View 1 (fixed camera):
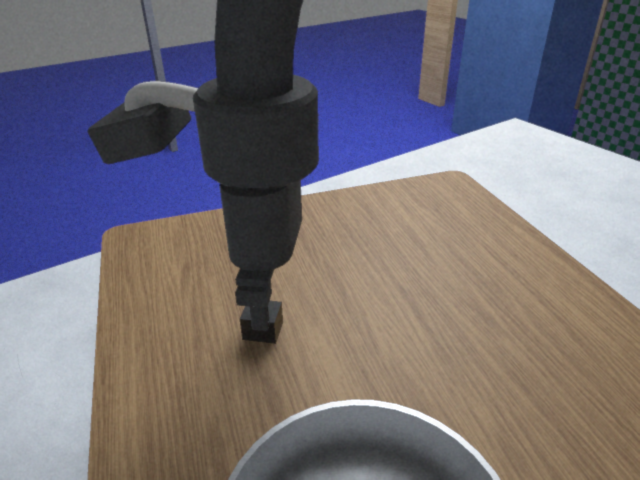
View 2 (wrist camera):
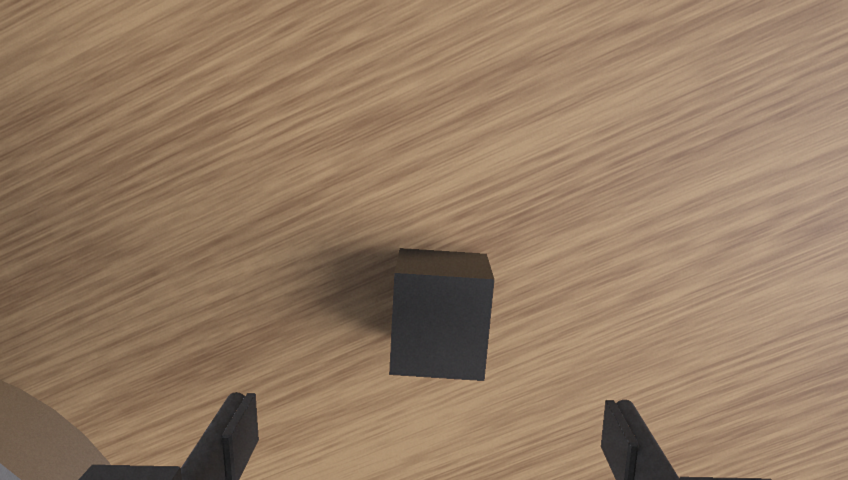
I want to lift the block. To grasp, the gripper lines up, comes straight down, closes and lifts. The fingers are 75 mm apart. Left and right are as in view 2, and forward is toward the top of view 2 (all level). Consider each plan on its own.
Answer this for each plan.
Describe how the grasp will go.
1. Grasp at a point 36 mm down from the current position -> It's held firmly, and lifts cleanly.
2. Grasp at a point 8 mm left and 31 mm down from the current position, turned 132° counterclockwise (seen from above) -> It slips out as the fingers close.
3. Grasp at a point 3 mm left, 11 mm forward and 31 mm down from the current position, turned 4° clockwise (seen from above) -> It's held firmly, and lifts cleanly.
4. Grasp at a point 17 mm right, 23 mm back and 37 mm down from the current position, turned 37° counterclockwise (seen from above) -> The fingers miss it, and close on air.
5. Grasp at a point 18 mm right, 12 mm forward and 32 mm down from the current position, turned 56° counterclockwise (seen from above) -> It slips out as the fingers close.
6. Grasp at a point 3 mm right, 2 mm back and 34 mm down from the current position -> It's held firmly, and lifts cleanly.
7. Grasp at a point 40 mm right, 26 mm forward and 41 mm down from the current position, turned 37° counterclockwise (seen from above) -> A finger hits the block on the way in.
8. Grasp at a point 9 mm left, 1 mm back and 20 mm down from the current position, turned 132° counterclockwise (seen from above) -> The fingers miss it, and close on air.
